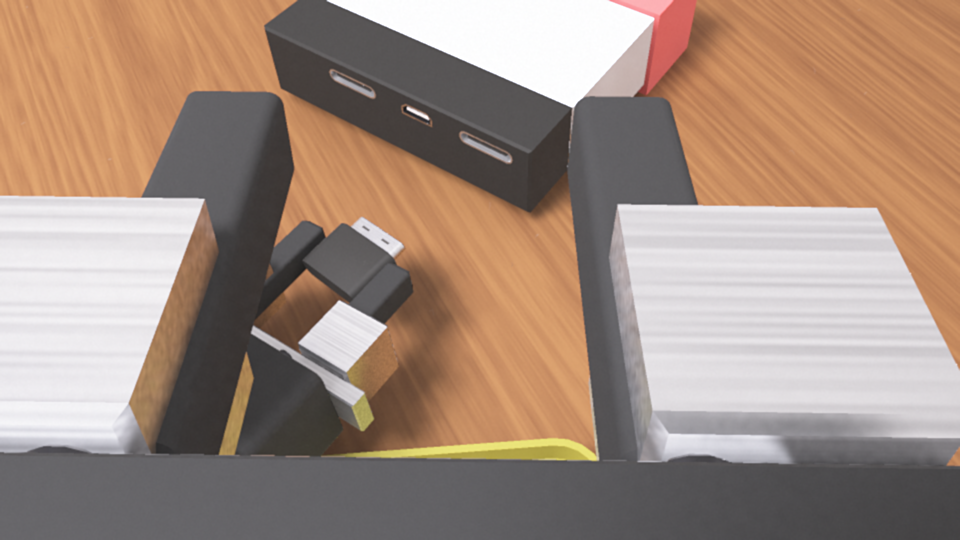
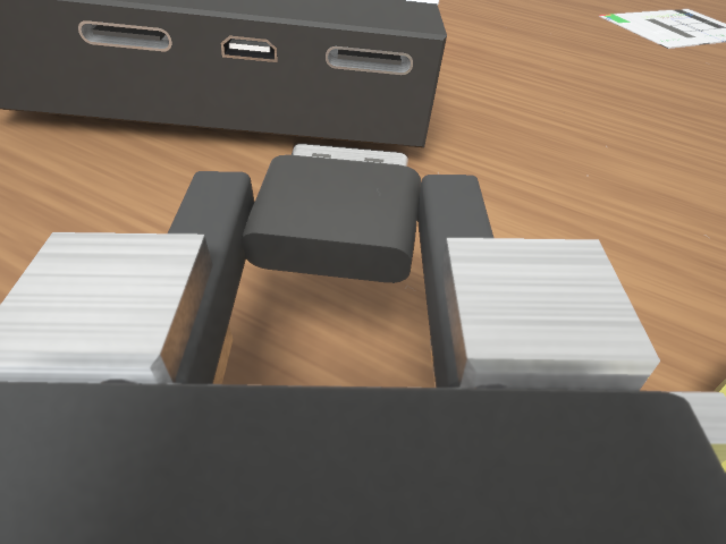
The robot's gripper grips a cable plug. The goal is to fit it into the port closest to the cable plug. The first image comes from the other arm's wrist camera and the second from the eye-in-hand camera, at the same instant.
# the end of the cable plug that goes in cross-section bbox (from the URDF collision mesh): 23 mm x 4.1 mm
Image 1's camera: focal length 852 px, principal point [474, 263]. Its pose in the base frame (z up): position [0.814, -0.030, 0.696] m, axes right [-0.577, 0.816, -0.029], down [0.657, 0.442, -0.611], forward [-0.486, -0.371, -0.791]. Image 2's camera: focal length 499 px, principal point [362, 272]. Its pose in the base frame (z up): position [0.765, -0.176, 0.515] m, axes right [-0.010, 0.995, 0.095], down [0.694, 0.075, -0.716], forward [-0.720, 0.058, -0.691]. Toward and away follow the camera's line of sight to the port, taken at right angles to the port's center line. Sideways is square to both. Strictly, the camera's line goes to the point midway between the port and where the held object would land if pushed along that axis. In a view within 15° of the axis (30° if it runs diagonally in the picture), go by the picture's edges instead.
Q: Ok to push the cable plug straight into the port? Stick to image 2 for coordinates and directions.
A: No. Tilt the cable plug's tail end 7 degrees right and 8 degrees closer to the camera, pivoting on its leading end. Roll it 5 degrees clockwise, as seen from its tail end. Move the cable plug 3.8 mm right and 3.6 mm farther from the camera. Then slide it straight in.
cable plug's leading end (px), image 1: [383, 232]
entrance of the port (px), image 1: [485, 147]
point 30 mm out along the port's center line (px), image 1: [439, 194]
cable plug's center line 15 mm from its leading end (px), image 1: [353, 261]
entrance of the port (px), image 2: [369, 60]
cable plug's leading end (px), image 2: [350, 156]
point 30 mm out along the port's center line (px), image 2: [369, 108]
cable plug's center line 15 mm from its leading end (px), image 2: [337, 209]
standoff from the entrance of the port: 58.1 mm
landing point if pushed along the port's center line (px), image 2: [356, 47]
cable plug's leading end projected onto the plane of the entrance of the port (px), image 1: [476, 137]
